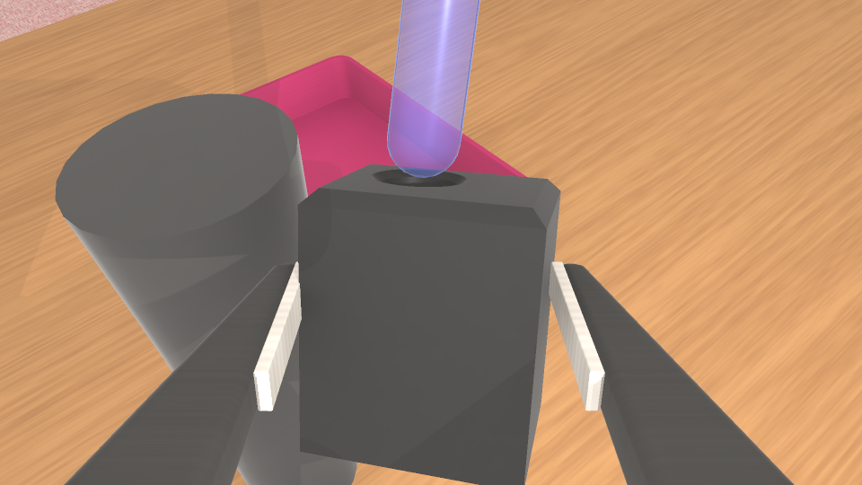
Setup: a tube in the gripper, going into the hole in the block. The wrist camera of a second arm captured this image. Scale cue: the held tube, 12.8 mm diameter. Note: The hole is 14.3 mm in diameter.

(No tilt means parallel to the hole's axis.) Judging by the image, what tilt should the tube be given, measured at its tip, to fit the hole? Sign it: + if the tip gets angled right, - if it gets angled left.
5°
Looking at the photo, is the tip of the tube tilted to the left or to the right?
To the left.
